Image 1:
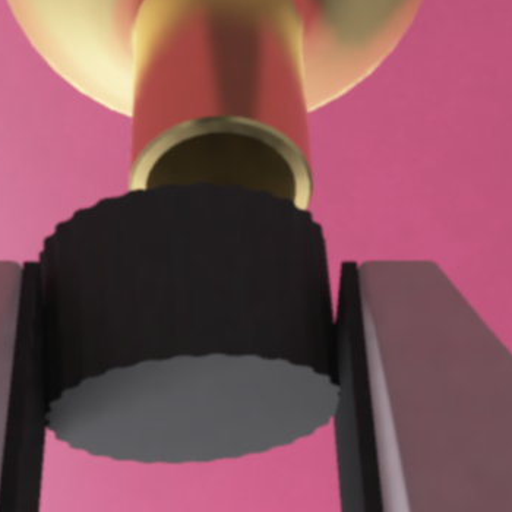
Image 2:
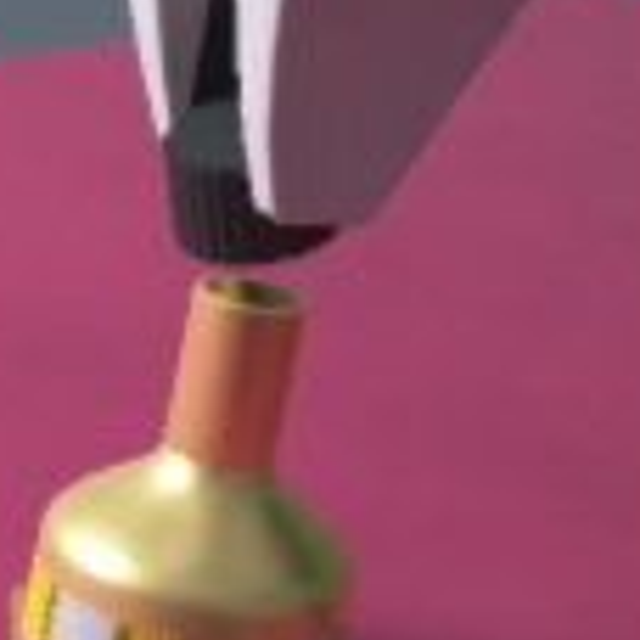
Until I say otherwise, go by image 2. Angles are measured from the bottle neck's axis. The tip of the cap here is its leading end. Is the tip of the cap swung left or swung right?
It's swung right.
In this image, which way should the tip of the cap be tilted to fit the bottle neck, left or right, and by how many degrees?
Left, 16 degrees
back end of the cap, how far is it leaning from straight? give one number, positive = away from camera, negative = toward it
-14°
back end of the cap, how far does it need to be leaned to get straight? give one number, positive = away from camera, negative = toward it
+14°
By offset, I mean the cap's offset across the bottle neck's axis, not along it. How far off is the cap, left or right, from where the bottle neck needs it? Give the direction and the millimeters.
1 mm left
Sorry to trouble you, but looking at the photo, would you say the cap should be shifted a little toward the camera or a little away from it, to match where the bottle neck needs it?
toward
